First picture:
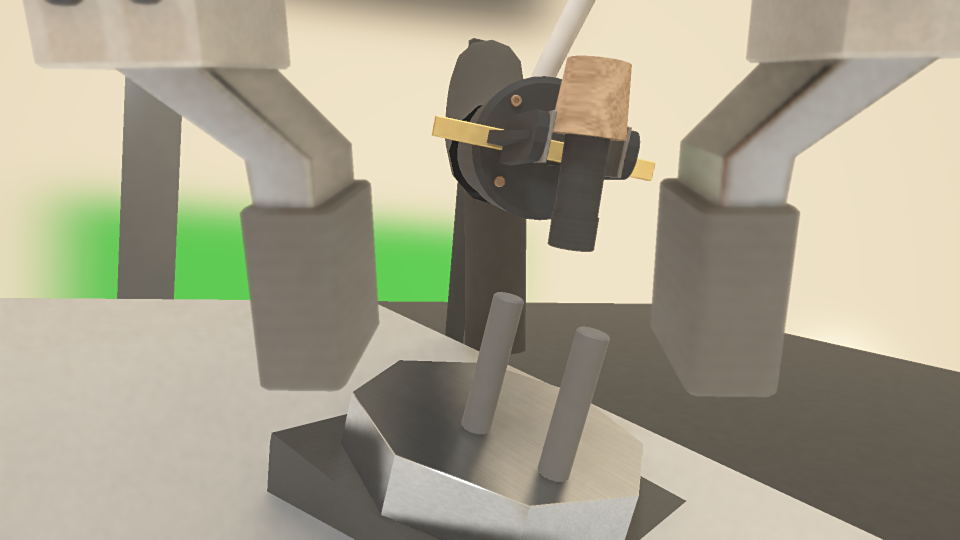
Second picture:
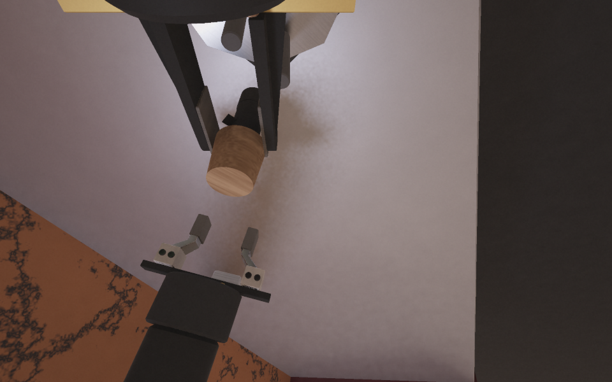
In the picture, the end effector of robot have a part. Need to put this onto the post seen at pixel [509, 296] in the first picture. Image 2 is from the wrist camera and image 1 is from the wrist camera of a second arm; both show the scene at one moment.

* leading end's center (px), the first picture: [570, 247]
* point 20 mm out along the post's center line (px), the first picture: [521, 248]
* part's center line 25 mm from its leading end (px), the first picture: [581, 178]
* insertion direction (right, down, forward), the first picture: [-0.23, 0.95, 0.20]
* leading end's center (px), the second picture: [254, 99]
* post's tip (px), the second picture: [231, 42]
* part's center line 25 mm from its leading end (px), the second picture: [246, 126]
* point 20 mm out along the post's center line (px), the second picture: [227, 60]
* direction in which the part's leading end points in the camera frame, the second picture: [0.08, -0.79, 0.60]
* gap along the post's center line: 27.3 mm
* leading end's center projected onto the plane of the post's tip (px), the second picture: [257, 72]
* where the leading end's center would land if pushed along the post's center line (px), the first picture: [551, 318]
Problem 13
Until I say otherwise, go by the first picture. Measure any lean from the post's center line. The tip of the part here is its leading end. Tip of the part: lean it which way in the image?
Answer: Left
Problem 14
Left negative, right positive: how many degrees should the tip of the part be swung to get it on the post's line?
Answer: -6°
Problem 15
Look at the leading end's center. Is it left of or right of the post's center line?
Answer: right
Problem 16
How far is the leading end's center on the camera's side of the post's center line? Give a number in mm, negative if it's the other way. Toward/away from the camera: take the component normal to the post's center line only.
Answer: +16.8
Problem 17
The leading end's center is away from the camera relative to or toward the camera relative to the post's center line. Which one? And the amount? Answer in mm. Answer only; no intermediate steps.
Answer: 16.8 mm toward
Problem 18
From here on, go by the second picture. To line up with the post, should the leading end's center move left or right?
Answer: left
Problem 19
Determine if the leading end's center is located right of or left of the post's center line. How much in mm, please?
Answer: 18.7 mm right
